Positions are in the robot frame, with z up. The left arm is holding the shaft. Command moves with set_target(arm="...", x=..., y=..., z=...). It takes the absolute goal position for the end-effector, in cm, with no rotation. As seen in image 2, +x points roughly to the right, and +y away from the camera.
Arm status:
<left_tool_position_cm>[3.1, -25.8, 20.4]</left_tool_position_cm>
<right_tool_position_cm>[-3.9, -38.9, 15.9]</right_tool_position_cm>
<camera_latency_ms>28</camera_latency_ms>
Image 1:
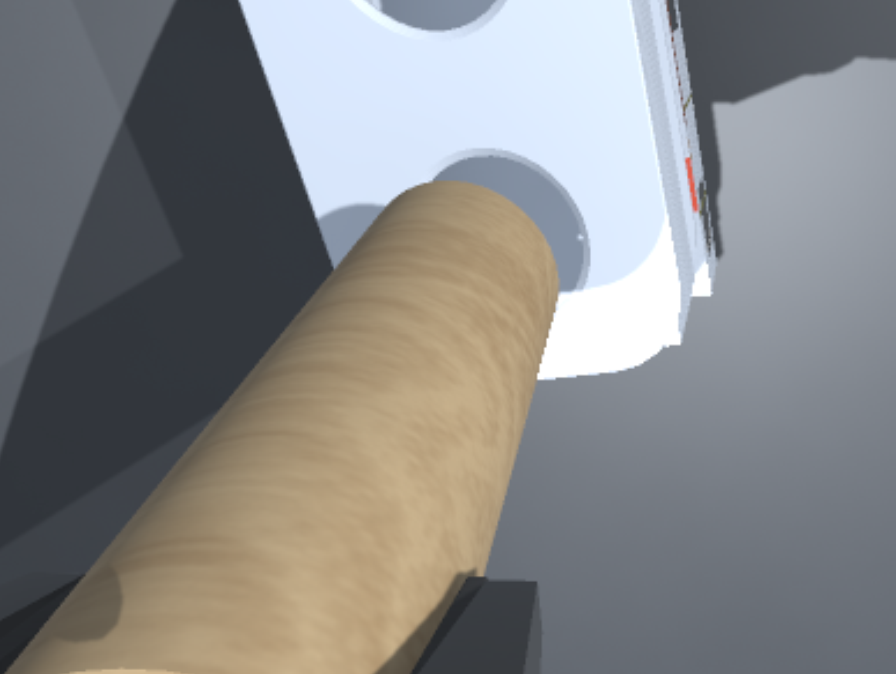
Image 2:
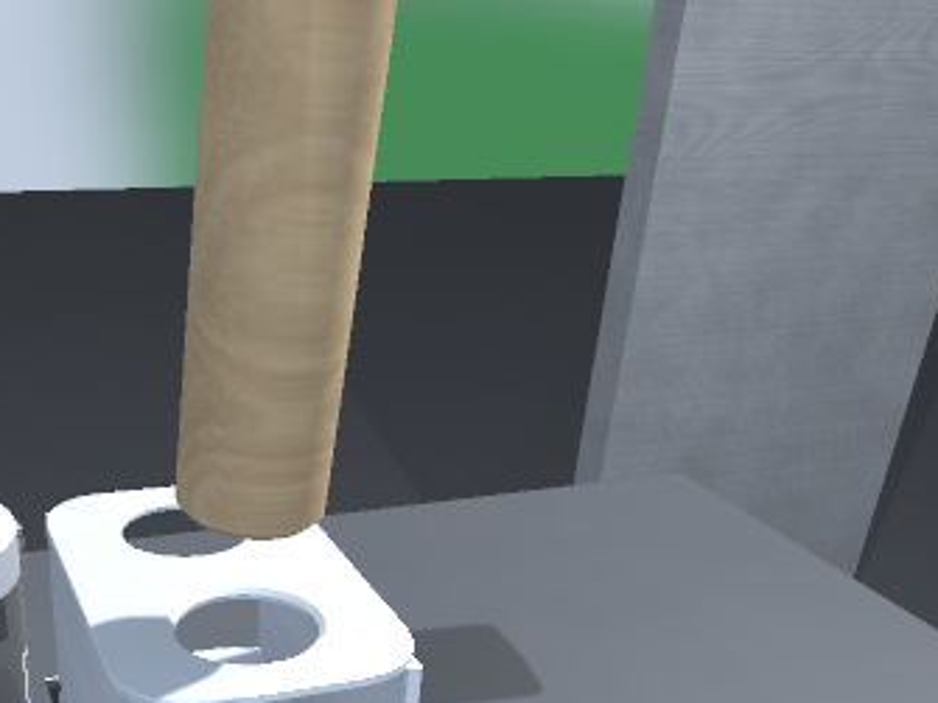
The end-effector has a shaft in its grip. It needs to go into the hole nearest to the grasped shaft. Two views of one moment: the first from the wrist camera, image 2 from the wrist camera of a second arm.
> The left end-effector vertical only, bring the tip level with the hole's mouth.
set_target(arm="left", x=3.1, y=-25.8, z=17.9)
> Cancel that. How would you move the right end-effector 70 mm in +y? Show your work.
Now at [-3.9, -38.9, 15.9]
Move by [0.0, 7.0, 0.0]
x: -3.9 + 0.0 = -3.9
y: -38.9 + 7.0 = -31.9
z: 15.9 + 0.0 = 15.9
Answer: set_target(arm="right", x=-3.9, y=-31.9, z=15.9)
